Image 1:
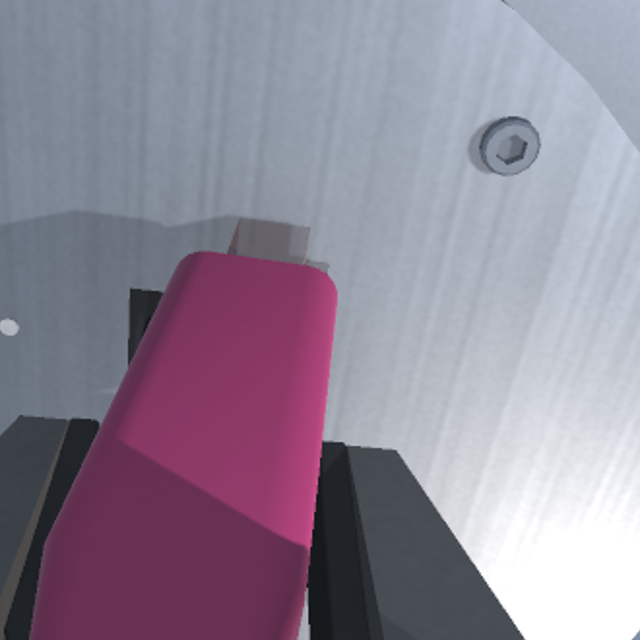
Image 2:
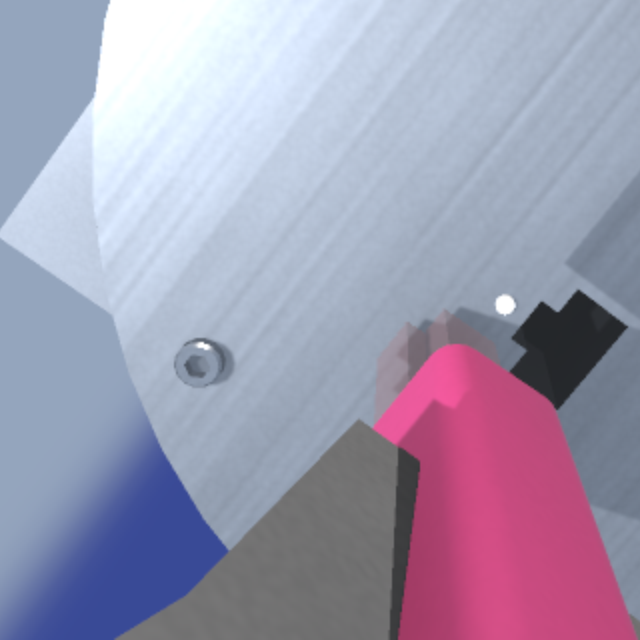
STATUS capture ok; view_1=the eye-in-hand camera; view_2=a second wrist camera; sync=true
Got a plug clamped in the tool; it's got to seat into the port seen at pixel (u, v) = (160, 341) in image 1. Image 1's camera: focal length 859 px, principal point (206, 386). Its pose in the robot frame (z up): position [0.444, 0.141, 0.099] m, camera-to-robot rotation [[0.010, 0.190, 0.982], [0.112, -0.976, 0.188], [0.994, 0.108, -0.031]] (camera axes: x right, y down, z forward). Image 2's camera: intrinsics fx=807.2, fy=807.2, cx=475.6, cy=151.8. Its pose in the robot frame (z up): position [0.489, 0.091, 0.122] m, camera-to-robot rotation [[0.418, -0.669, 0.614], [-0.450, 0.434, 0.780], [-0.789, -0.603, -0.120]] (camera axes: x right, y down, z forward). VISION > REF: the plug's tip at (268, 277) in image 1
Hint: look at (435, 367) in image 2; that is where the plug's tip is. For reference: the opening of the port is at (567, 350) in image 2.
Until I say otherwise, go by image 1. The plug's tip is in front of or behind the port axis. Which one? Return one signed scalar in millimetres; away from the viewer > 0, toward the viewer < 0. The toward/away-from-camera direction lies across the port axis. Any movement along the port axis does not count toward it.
-10.1
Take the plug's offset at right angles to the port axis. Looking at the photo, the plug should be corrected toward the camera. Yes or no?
No
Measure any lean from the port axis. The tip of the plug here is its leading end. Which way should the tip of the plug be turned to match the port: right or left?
Left
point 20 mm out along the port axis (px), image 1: (130, 461)
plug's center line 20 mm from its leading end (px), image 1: (238, 390)
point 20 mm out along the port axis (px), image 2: (601, 451)
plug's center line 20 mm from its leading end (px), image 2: (446, 488)
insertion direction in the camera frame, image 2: [-0.02, -0.17, 0.99]
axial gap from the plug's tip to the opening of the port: 1.4 mm
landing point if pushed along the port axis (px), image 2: (435, 361)
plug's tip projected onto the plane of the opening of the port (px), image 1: (268, 270)
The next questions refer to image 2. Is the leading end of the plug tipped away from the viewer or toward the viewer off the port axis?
toward
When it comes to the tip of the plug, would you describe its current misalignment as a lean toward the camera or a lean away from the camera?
Toward
